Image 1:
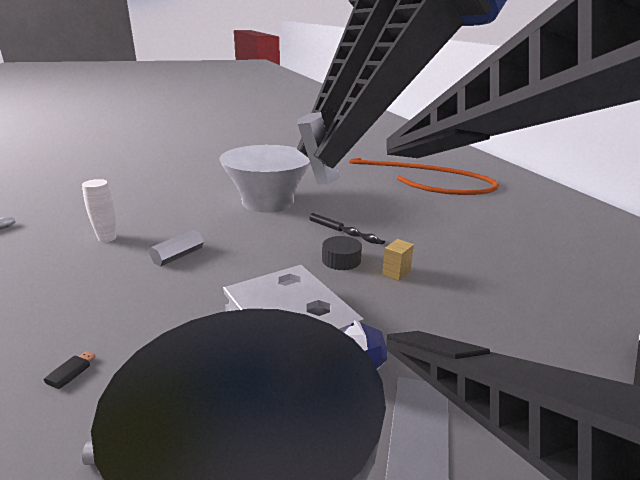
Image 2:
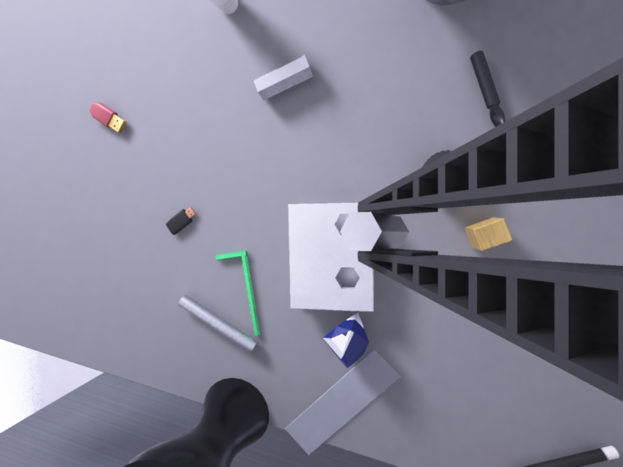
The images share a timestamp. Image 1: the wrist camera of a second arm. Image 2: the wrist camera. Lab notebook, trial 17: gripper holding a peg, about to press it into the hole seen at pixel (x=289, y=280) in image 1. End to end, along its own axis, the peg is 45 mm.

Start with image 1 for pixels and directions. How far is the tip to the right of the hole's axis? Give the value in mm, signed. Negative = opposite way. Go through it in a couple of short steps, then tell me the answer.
Tip at (328, 178), hole at (289, 280)
Gap along the axis ≈ 75.8 mm
Pushed straight in, it lands at (325, 270)
Its miss has a component of 35.9 px to the right
Scale that way ≈ 1.29 px/mm
Offset = 35.9 / 1.29 = 27.8 mm
Answer: 27.8
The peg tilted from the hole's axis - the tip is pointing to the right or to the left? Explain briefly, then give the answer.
Tip at (328, 178)
30 mm back along its center line: (315, 139)
If it were straight, that would be at (329, 136)
The difference has a component of 13.3 px to the left
At about 1.48 px/mm, that's 13.3 / 1.48 = 9.0 mm
Its back end leans asin(9.0 / 30) = 17° that way, so its tip points to the right
Answer: right
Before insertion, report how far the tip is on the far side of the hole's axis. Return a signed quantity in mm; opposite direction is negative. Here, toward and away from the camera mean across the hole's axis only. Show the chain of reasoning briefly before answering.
Tip at (328, 178), hole at (289, 280)
Gap along the axis ≈ 75.8 mm
Pushed straight in, it lands at (325, 270)
Its miss has a component of 10.2 px further from the camera
Scale that way ≈ 0.68 px/mm
Offset = 10.2 / 0.68 = 15.0 mm
Answer: 15.0
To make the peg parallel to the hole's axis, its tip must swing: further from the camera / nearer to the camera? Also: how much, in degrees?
nearer, 6 deg
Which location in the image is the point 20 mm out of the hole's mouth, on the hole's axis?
(289, 257)
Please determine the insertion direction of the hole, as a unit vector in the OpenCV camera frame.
[-0.03, 0.88, 0.47]
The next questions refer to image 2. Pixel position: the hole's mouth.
(346, 224)
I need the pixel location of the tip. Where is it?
(391, 231)
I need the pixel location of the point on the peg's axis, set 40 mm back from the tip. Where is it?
(364, 231)
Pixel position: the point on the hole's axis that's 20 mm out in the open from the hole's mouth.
(344, 225)
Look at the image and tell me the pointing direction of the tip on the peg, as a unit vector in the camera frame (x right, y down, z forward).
[0.49, 0.00, 0.87]
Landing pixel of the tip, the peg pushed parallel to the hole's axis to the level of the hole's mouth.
(389, 225)
